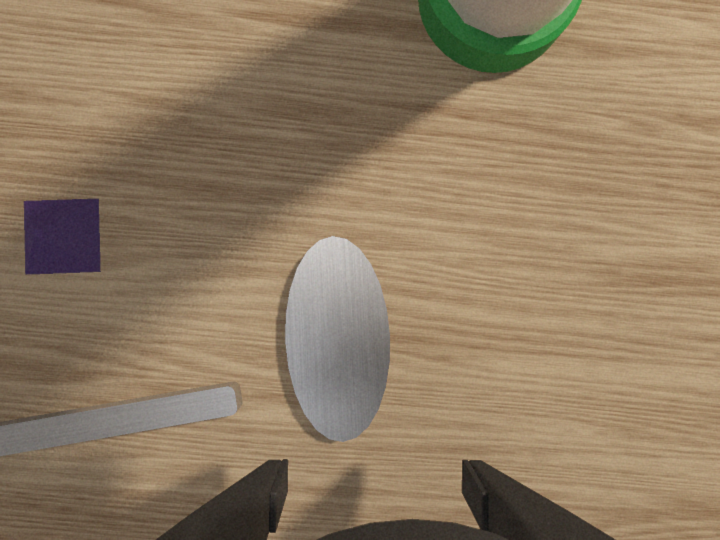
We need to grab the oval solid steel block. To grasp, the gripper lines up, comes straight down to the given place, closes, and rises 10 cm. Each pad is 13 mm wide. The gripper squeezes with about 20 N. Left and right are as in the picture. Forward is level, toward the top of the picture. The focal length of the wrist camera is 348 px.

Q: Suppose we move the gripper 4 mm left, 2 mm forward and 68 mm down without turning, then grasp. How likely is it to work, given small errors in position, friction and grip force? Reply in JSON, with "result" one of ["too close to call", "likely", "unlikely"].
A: {"result": "too close to call"}

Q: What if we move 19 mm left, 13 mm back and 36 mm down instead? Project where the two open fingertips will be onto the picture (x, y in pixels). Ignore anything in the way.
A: [262, 460] and [399, 460]

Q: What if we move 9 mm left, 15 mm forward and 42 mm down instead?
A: [285, 397] and [417, 398]
